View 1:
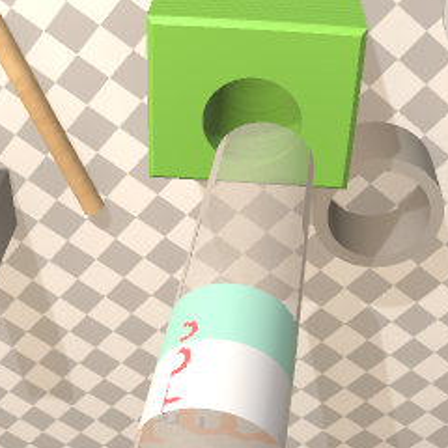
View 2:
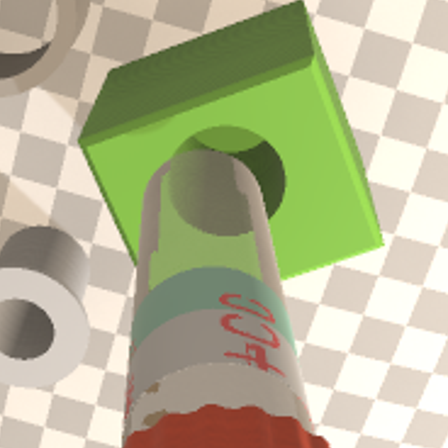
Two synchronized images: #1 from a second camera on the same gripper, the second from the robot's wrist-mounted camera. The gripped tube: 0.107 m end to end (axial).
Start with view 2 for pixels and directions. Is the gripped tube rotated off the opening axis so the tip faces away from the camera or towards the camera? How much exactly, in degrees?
Away, 3°
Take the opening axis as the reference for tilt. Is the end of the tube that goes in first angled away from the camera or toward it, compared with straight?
away
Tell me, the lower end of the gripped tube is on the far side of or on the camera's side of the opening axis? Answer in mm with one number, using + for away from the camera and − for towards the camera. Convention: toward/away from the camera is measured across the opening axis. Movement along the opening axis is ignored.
-1
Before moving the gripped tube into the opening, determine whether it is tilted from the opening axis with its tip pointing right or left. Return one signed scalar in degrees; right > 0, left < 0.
-4
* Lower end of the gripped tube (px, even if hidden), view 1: (264, 163)
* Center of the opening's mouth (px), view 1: (252, 122)
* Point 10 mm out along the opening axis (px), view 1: (251, 144)
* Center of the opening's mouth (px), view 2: (226, 182)
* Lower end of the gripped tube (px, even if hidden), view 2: (202, 205)
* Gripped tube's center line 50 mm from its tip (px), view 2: (210, 330)
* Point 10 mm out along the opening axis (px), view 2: (224, 202)
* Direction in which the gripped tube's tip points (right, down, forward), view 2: [-0.03, -0.25, 0.97]
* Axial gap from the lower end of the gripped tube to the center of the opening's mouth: 14 mm
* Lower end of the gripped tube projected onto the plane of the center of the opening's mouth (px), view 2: (205, 177)
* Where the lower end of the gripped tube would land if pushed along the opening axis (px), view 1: (265, 132)
